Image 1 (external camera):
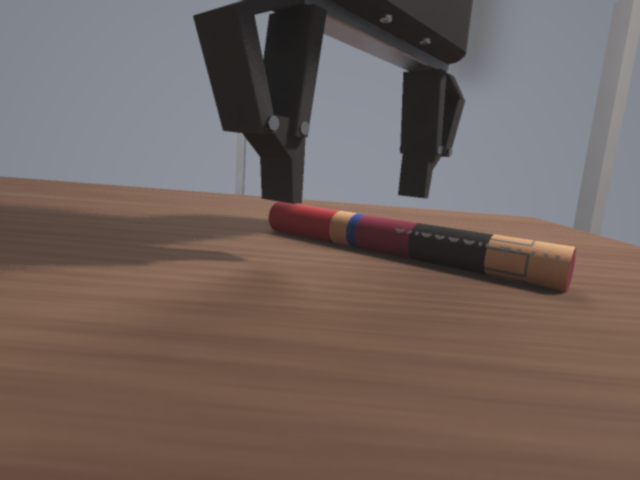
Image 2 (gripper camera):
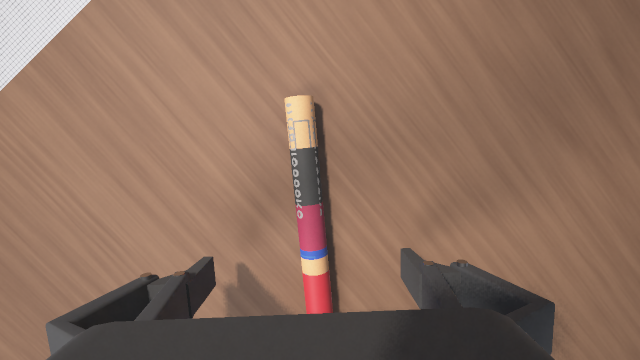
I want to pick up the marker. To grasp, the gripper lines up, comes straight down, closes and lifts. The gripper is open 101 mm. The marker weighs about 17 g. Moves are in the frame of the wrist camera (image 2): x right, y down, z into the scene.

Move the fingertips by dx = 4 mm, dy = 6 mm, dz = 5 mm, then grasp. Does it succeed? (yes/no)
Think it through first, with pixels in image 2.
Open fingertips: (224, 278) and (404, 270)
Their height above the table: 19 mm
Way in: clear.
Between the pads: nothing. They close 3 mm short of it.
Answer: no

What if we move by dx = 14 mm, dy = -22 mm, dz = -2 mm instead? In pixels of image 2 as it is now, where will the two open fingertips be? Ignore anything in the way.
(239, 231) and (428, 223)

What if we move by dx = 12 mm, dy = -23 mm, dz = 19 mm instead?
(245, 223) and (411, 216)

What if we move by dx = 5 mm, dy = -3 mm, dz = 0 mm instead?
(224, 265) and (410, 257)
